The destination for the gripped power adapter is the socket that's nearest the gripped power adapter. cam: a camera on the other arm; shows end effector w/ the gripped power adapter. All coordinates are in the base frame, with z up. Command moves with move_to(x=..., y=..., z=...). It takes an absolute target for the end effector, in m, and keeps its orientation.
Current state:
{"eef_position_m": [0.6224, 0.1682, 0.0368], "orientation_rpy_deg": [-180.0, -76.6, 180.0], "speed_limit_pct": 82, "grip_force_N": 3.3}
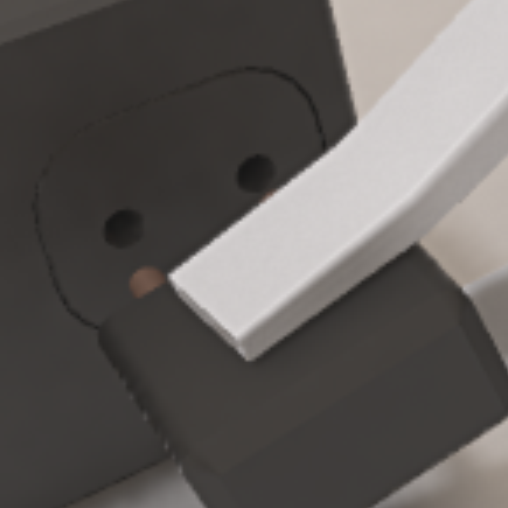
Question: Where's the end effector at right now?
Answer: [0.6224, 0.1682, 0.0368]

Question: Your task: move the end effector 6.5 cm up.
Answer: move_to(x=0.6224, y=0.1682, z=0.1018)
